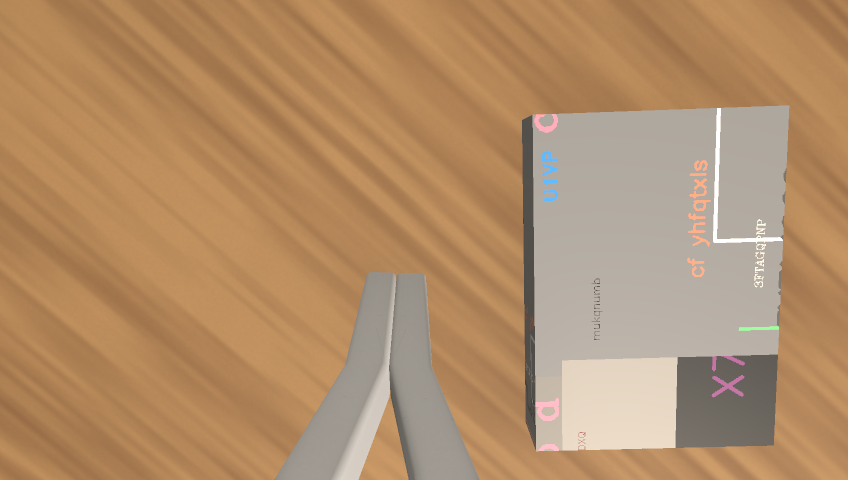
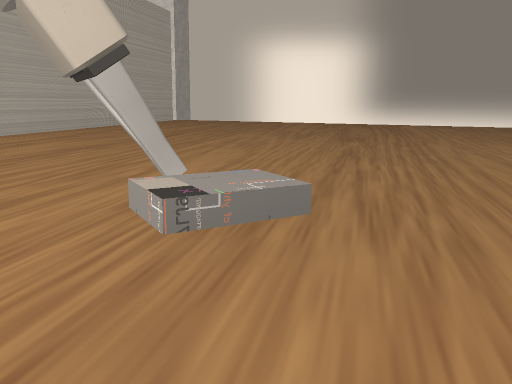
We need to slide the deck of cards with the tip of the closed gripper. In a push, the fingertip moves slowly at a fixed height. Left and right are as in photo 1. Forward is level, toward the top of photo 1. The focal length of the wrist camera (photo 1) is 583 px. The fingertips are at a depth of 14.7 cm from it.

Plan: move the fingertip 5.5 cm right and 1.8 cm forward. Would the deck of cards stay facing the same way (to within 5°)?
No

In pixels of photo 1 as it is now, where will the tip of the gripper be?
(619, 220)
